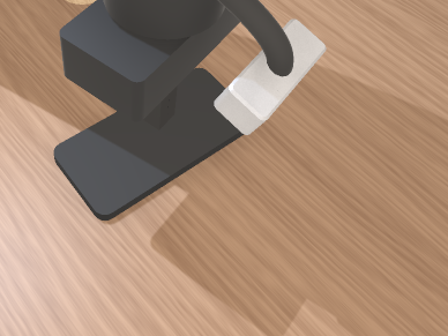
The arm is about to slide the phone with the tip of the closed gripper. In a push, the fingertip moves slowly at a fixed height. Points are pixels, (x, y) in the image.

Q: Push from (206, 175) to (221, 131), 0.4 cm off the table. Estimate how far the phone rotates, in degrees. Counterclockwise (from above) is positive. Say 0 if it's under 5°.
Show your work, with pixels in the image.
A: In the image, it goes mostly up.
The center of mass is at (156, 137).
The push's line passes right of the center of mass.
Pushing up, right of the center of mass, turns it counterclockwise.
Answer: 13
